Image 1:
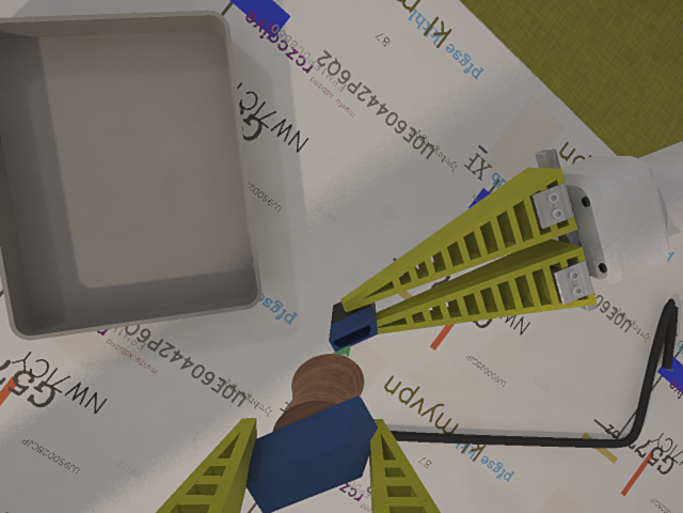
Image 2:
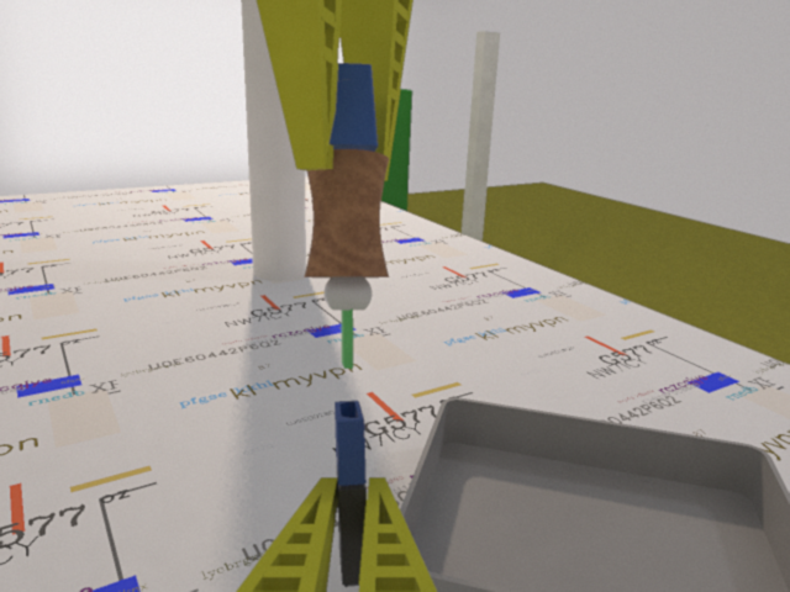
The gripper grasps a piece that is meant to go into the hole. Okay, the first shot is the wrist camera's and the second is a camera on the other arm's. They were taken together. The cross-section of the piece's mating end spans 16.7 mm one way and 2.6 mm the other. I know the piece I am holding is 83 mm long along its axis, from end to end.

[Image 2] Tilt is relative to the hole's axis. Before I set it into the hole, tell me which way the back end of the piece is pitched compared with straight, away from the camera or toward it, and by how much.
Away from the camera by 4°

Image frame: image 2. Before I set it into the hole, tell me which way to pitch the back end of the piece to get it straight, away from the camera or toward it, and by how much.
Toward the camera by 4°

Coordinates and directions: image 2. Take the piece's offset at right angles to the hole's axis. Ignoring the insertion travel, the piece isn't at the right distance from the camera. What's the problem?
It's too far from the camera.

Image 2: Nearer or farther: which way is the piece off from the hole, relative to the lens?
Farther

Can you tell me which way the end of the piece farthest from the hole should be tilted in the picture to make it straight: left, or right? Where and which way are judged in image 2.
Left
